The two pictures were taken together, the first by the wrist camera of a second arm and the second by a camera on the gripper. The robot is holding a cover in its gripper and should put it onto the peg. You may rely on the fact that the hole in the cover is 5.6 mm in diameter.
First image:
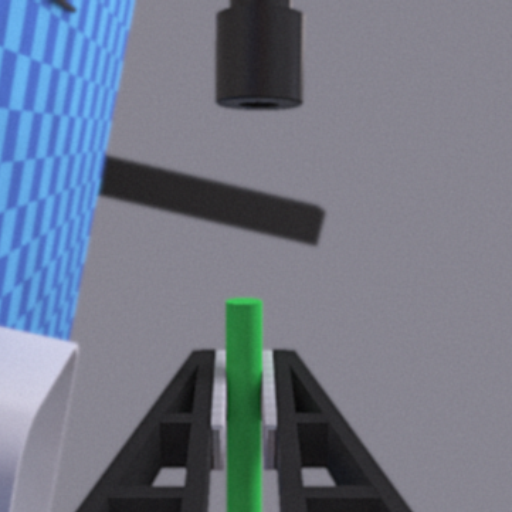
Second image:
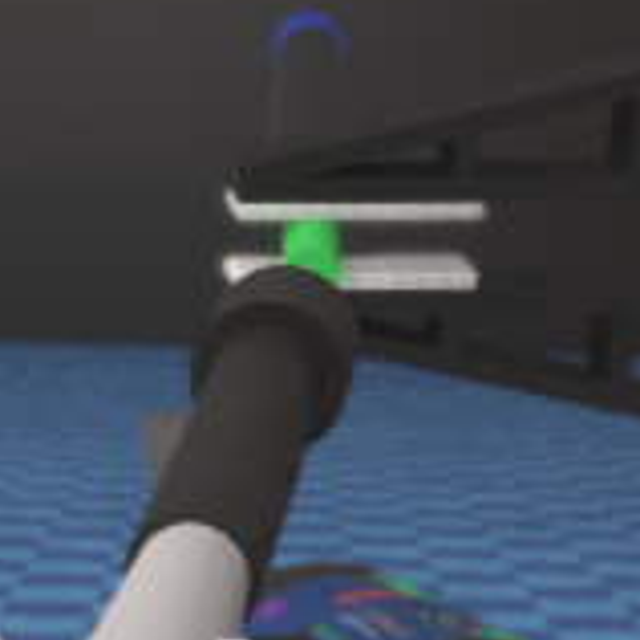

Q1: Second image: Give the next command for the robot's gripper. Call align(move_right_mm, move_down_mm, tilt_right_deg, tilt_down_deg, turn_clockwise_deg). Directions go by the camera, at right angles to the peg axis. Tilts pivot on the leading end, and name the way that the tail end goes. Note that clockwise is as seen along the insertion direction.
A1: align(2.3, 2.1, 6, 1, 0)
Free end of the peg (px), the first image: [243, 301]
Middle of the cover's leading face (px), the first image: [259, 104]
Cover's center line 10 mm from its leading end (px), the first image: [260, 28]
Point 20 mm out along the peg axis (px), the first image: [243, 155]
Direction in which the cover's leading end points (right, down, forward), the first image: [-0.01, 0.99, 0.13]
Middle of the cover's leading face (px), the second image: [284, 338]
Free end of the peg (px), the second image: [311, 276]
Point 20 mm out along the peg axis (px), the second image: [312, 340]
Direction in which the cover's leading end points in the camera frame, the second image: [0.17, -0.39, 0.91]
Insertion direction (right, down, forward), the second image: [0.07, -0.41, 0.91]
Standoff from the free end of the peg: 26.8 mm
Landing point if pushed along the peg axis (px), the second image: [286, 252]
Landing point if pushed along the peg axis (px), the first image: [258, 298]
